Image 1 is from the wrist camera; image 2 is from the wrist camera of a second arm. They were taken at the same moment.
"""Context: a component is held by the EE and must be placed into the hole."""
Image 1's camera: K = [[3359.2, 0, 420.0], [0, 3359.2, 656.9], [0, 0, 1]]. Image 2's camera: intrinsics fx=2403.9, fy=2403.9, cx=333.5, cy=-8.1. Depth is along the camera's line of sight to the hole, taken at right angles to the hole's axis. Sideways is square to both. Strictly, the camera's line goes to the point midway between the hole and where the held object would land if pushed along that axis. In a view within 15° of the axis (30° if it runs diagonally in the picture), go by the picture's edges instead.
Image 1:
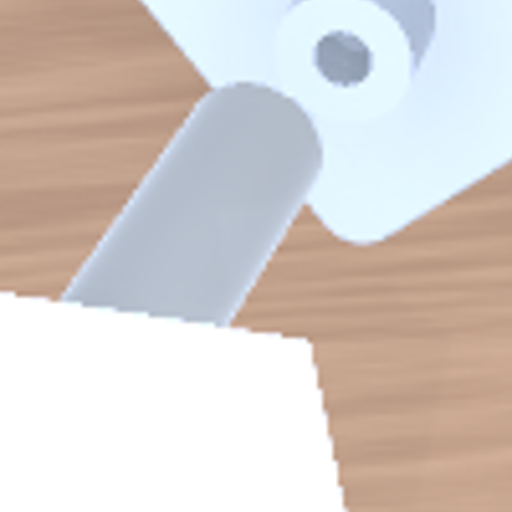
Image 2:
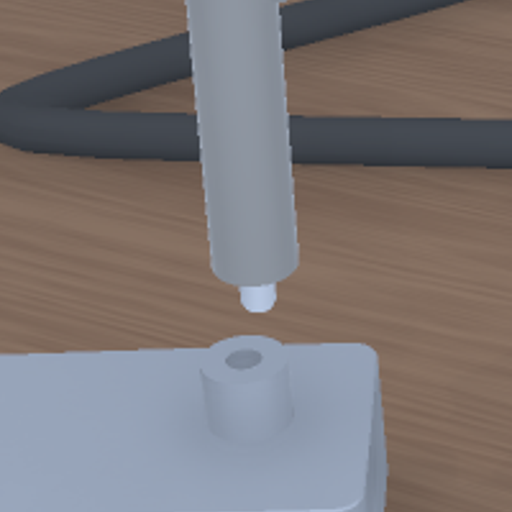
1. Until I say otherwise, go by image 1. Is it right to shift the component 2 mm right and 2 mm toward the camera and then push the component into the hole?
Not yet. Swing the component's back end 2° right, pivoting on its leading end. Then make that move, and push it straight in.
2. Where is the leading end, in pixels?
(277, 112)
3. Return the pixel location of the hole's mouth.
(342, 58)
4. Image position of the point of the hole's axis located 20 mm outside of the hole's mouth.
(264, 206)
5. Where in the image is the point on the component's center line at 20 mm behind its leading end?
(177, 264)
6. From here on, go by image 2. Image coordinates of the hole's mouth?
(243, 359)
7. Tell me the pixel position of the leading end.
(259, 304)
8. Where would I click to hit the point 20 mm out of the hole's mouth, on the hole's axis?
(223, 185)
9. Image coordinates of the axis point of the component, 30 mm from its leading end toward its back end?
(235, 36)
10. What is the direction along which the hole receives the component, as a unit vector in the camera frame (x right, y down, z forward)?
[0.08, 0.91, 0.41]
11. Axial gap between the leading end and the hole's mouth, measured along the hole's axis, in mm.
7 mm
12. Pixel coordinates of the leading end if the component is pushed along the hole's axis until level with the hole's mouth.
(265, 364)
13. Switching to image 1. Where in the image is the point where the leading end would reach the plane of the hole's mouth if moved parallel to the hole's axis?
(304, 63)
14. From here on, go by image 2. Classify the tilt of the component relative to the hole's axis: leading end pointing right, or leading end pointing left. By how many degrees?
left, 1°
